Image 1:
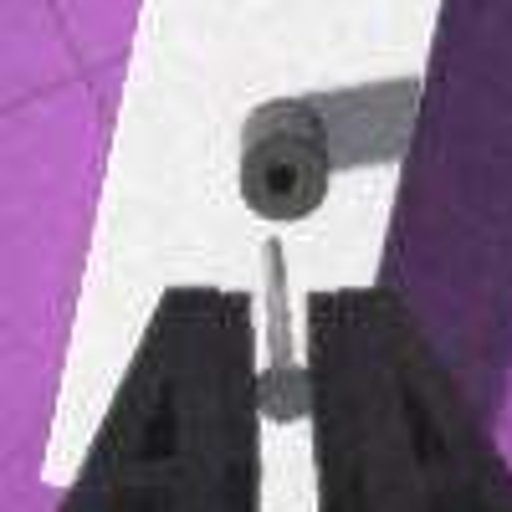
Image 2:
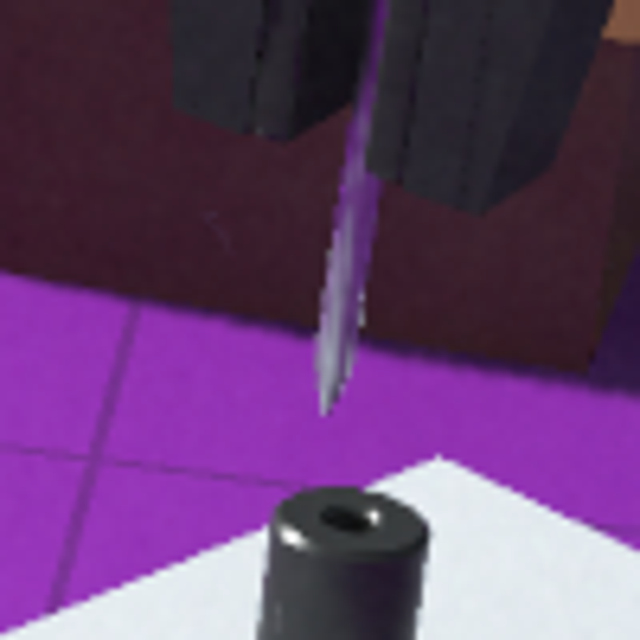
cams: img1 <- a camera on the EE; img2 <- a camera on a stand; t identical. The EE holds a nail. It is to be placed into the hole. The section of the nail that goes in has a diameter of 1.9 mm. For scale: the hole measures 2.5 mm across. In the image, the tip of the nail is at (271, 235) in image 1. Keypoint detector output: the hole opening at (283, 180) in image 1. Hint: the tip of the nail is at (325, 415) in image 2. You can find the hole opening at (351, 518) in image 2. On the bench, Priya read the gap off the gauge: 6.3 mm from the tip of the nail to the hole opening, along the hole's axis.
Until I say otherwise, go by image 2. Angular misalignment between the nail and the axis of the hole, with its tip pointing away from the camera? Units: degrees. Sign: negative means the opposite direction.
+1.7

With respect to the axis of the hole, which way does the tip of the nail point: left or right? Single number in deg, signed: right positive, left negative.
-1.0

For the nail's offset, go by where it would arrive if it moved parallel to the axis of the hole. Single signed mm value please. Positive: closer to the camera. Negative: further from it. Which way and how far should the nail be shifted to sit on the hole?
-1.5

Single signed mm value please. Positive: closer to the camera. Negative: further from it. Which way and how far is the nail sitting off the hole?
1.5

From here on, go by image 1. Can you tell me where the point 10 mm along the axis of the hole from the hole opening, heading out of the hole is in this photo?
(285, 226)

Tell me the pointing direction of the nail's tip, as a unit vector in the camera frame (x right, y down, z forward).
[0.00, -0.19, 0.98]

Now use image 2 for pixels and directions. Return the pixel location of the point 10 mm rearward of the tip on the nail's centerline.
(353, 235)

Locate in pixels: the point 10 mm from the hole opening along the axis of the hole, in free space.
(376, 339)

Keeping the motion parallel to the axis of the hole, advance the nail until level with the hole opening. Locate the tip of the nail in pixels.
(310, 527)

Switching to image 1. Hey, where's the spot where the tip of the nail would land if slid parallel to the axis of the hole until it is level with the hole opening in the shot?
(271, 206)

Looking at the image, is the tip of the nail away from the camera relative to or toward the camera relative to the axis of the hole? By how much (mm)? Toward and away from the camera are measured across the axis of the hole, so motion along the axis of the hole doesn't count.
2.2 mm away

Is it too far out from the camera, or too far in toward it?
Too far out from the camera, 2.2 mm.
